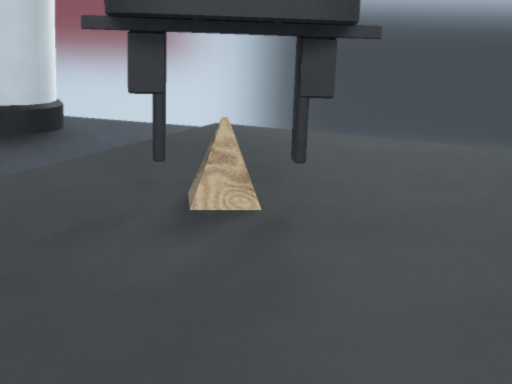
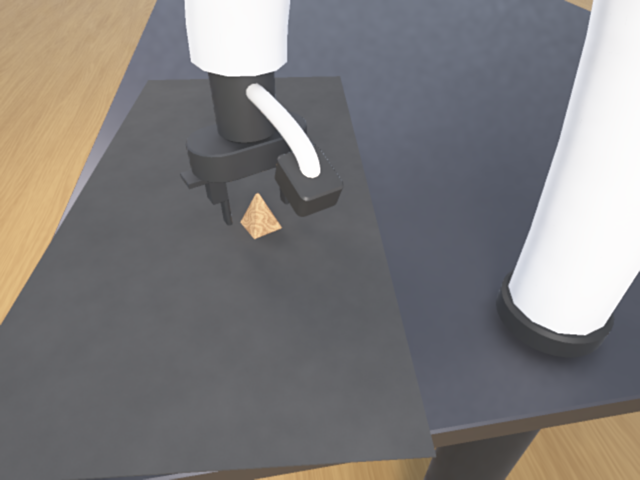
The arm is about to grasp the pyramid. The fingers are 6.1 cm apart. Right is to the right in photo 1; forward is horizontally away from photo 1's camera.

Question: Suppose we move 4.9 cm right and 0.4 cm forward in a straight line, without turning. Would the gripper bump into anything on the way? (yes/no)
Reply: yes
